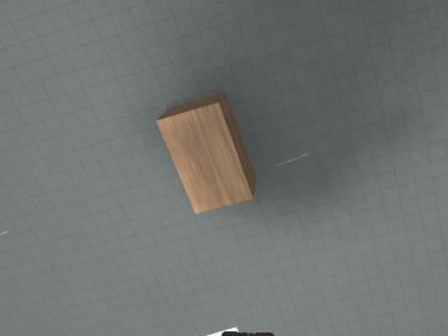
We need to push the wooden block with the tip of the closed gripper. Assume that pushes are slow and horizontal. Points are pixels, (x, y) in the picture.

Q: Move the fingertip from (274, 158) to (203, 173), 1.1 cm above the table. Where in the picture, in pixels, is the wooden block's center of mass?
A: (210, 153)

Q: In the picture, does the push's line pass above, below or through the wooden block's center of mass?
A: Below it

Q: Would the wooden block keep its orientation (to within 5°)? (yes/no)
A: no
